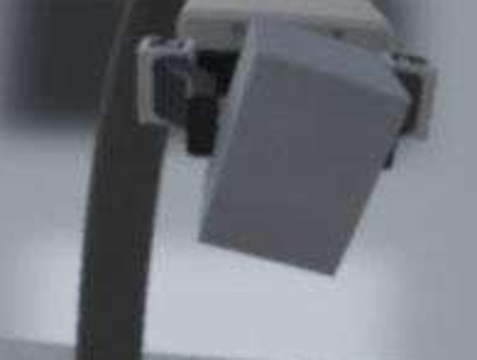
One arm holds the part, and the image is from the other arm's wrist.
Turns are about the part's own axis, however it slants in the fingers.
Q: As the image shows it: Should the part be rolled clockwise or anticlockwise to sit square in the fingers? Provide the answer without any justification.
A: anticlockwise
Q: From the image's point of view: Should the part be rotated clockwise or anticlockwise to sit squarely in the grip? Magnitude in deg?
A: anticlockwise, 14 deg
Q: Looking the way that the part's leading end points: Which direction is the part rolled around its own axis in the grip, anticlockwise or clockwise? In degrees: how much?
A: anticlockwise, 14 deg
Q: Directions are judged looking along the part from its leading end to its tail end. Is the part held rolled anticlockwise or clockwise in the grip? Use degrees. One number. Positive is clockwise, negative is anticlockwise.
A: +14
